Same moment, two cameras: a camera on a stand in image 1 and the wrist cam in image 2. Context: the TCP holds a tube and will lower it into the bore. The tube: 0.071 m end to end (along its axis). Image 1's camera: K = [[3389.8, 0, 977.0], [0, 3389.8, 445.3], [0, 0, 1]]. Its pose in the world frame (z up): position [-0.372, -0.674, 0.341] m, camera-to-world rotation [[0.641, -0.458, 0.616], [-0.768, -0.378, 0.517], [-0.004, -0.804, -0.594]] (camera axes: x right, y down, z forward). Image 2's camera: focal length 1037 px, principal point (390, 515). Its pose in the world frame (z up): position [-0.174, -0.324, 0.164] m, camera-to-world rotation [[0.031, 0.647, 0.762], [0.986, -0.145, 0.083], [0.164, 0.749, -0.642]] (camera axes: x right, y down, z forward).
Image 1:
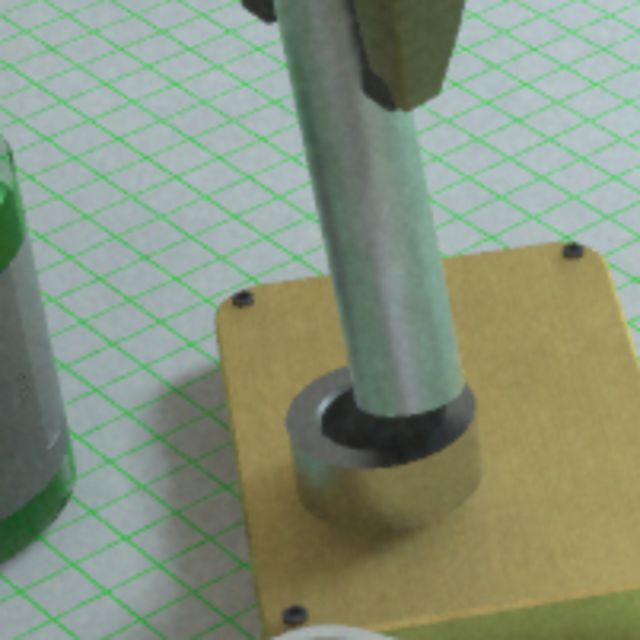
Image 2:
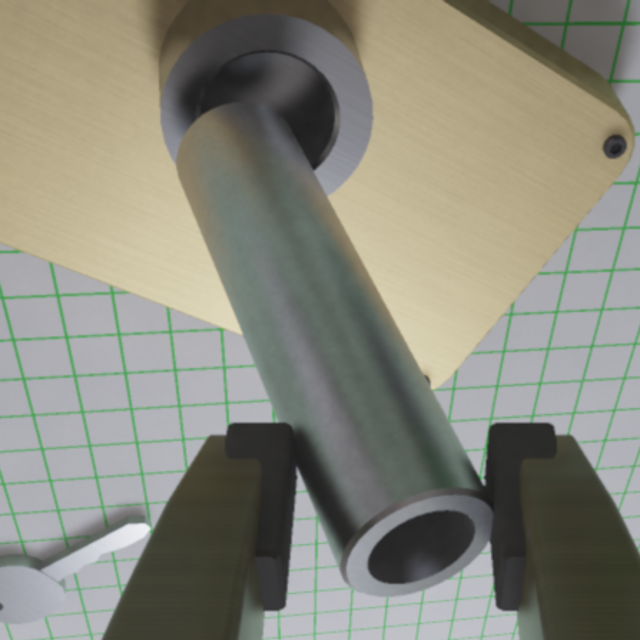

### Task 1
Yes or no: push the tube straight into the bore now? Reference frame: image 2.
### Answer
No. Swing the tube's rear end 11 degrees left and 4 degrees closer to the camera, pivoting on its leading end. Move the tube 5.2 mm right and 2.3 mm closer to the camera. Then guide it straight in.
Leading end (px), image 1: (410, 392)
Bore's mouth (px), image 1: (381, 412)
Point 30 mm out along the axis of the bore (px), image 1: (359, 254)
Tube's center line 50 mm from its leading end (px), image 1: (351, 95)
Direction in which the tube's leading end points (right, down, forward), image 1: [0.10, 0.89, 0.44]
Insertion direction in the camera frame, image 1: [0.00, 0.80, 0.59]
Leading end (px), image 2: (237, 159)
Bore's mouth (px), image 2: (268, 121)
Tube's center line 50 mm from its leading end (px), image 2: (354, 407)
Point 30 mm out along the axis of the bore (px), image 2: (290, 244)
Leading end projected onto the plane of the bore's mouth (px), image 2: (234, 141)
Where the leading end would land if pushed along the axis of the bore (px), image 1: (413, 417)
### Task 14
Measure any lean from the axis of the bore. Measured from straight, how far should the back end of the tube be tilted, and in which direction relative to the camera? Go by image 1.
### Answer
11°, toward the camera
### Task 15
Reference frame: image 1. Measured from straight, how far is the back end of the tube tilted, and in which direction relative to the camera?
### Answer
11°, away from the camera
